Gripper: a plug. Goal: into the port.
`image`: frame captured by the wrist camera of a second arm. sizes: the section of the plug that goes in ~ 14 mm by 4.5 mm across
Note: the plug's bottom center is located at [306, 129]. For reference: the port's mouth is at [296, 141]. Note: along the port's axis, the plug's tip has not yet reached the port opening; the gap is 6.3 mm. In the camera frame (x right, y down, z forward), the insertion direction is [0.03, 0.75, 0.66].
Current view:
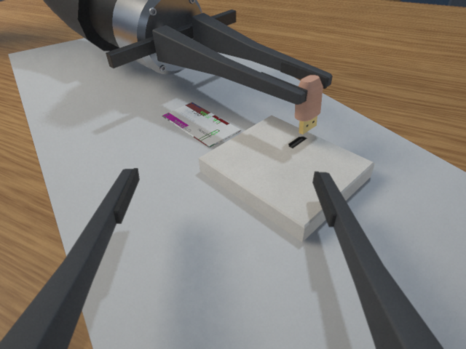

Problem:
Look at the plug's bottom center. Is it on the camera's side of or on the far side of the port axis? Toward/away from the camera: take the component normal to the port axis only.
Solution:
Far side
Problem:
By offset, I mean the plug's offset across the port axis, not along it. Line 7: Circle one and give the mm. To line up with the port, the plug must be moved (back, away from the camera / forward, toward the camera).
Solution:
Forward, toward the camera, 4.8 mm
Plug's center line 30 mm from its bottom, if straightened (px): [312, 82]
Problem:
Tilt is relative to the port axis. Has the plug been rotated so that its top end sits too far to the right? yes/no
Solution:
no
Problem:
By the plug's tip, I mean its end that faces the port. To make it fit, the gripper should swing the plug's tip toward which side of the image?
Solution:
Left
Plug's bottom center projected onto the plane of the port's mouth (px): [305, 137]
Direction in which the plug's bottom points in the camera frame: [0.07, 0.81, 0.58]
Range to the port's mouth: 20.6 cm
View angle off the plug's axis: 61.9°
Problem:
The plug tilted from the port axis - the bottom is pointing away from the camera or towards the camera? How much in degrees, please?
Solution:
Towards, 5.0°
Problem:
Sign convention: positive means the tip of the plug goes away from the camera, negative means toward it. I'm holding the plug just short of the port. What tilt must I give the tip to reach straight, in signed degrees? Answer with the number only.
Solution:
5.0
